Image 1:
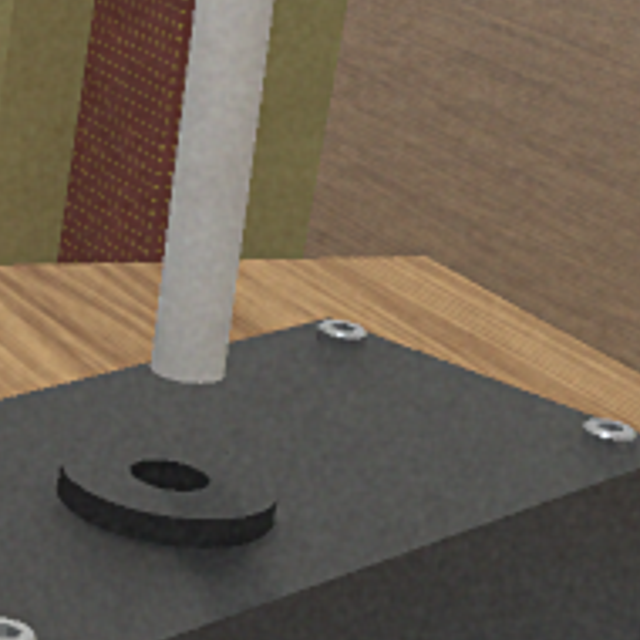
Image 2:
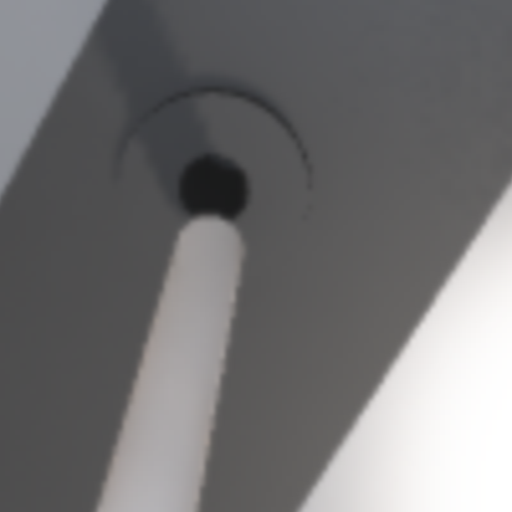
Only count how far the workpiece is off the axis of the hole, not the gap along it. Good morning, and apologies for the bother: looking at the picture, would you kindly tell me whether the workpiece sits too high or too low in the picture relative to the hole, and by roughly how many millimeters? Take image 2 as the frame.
Too low, by 3.8 mm
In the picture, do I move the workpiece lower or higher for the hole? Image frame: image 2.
Move it higher in the picture.
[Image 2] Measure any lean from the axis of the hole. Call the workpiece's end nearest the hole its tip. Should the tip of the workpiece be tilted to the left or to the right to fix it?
The tip should be tilted to the right.
